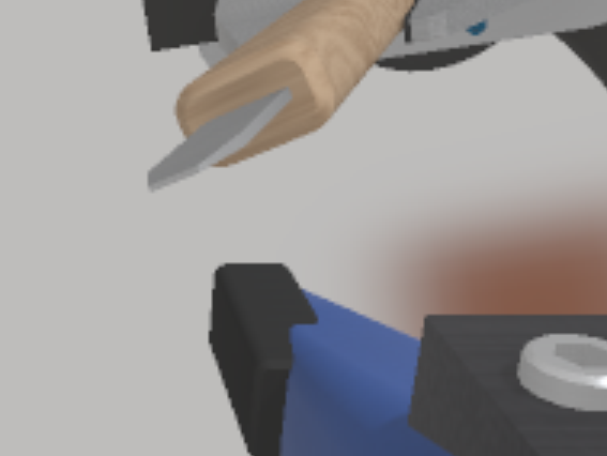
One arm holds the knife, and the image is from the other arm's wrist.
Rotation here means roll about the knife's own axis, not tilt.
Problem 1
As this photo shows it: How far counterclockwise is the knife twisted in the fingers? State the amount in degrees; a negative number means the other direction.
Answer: 16

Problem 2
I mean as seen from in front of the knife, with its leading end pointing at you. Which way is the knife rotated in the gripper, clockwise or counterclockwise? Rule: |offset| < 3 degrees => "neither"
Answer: counterclockwise
